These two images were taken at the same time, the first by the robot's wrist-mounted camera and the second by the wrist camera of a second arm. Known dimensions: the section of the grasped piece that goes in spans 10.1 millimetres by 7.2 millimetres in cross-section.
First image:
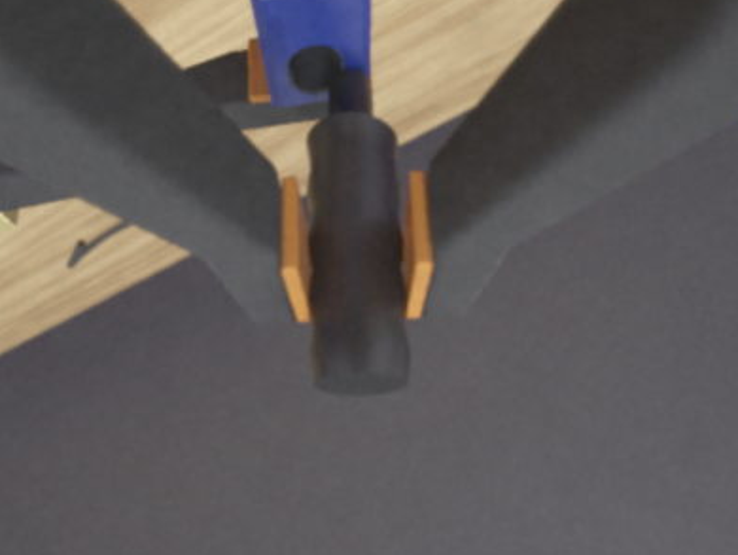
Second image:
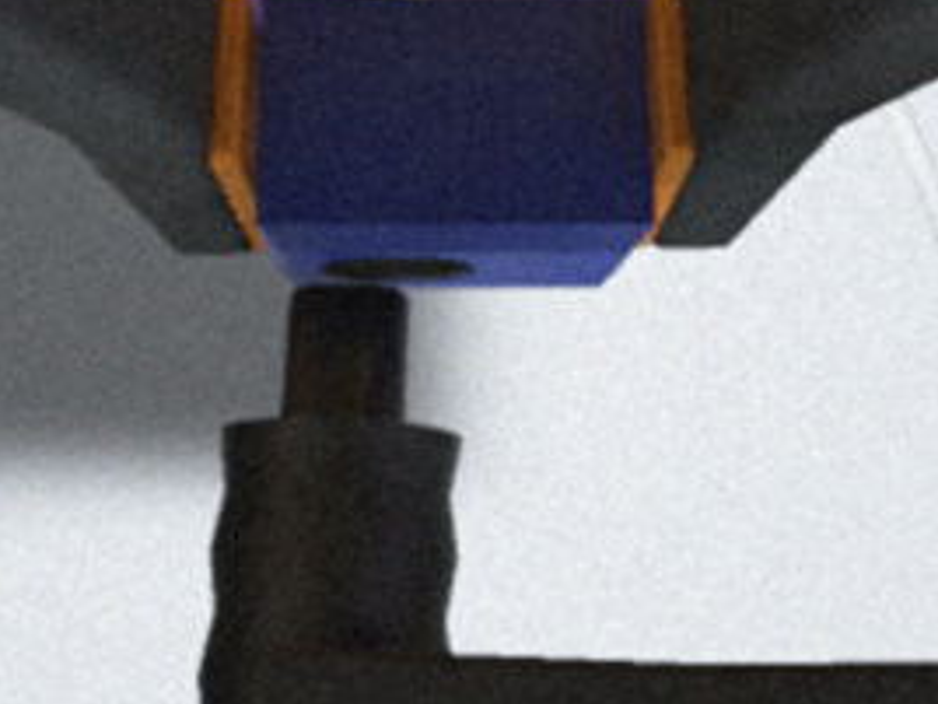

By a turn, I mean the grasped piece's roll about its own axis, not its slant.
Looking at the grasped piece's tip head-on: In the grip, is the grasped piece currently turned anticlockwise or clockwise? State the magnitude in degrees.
8 degrees clockwise
